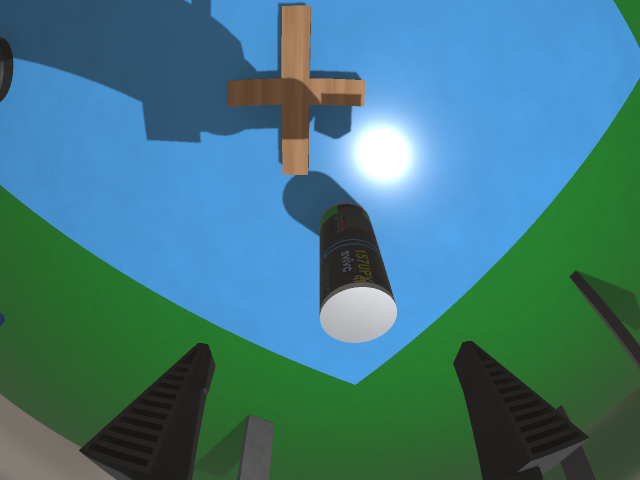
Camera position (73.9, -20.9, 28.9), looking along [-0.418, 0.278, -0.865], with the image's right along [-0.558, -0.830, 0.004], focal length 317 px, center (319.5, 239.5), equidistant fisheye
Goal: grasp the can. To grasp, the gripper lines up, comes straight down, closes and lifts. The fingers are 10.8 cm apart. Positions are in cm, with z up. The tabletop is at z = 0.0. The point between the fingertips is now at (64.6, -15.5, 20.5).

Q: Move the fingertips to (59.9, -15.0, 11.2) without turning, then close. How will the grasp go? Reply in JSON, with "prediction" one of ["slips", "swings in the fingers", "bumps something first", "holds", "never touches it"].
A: {"prediction": "holds"}

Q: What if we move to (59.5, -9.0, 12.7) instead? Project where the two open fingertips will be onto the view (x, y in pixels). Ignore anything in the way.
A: (227, 340) and (366, 343)

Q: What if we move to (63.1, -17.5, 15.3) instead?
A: (279, 286) and (465, 283)

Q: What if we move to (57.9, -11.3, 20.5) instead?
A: (247, 433) and (422, 430)

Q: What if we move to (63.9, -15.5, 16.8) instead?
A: (239, 308) and (439, 307)

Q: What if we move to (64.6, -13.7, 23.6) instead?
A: (168, 422) and (437, 428)

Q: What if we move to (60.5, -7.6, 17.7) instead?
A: (189, 391) and (347, 399)

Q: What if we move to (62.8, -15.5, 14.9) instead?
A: (257, 298) and (436, 297)

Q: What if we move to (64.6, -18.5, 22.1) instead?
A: (256, 365) and (530, 348)
